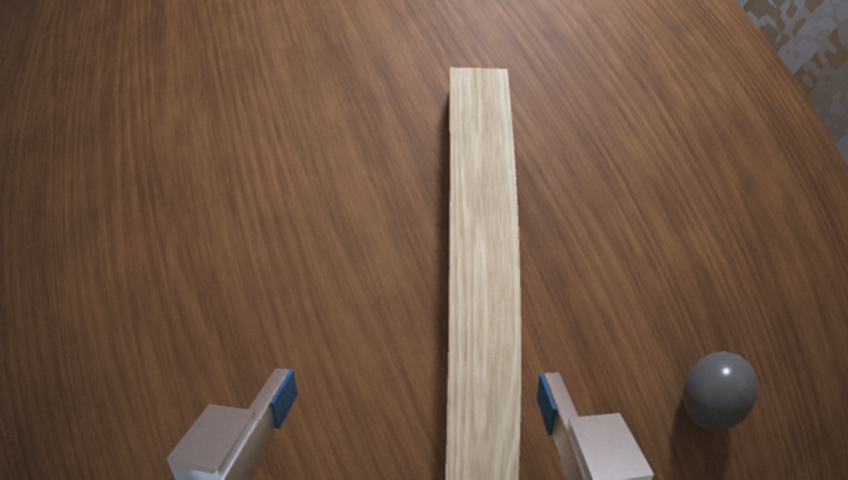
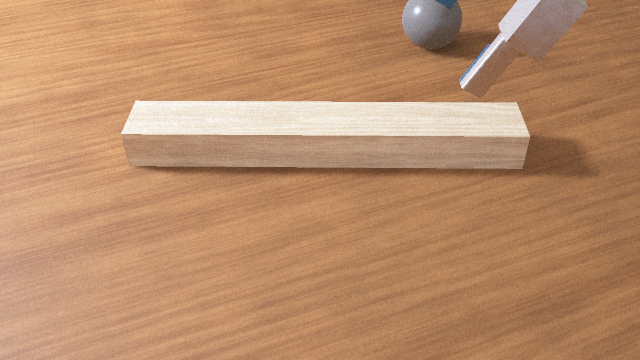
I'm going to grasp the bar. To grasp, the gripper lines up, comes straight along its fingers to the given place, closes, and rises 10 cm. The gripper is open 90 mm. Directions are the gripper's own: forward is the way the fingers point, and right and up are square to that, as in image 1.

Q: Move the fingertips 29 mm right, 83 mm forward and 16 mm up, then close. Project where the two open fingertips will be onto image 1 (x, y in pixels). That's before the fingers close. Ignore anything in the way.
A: (393, 274) and (562, 273)

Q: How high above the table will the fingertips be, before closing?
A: 31 mm

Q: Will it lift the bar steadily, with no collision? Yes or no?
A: No

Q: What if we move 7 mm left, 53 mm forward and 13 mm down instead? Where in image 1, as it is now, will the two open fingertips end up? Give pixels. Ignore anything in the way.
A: (317, 346) and (500, 349)

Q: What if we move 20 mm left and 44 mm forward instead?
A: (284, 330) and (475, 334)
